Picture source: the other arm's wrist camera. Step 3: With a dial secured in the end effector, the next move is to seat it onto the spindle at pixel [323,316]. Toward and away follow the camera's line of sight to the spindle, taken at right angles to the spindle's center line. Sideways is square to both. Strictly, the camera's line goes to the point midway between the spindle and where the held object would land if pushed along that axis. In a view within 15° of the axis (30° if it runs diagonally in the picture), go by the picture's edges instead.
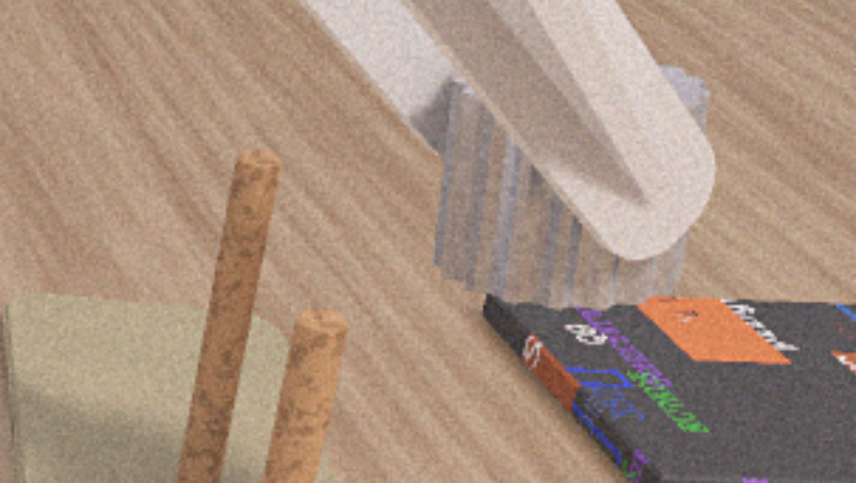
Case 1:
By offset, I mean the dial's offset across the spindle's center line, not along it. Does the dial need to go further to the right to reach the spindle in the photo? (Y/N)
N
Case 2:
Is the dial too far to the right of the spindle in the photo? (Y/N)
Y
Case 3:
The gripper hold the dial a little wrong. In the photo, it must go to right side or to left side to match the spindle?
Left side
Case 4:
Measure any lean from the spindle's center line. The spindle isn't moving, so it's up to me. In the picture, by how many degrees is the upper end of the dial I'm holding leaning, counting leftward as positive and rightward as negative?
6°
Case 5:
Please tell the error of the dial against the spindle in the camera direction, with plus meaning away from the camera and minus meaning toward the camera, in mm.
+25.4 mm
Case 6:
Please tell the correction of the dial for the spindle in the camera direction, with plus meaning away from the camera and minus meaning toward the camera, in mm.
-25.4 mm
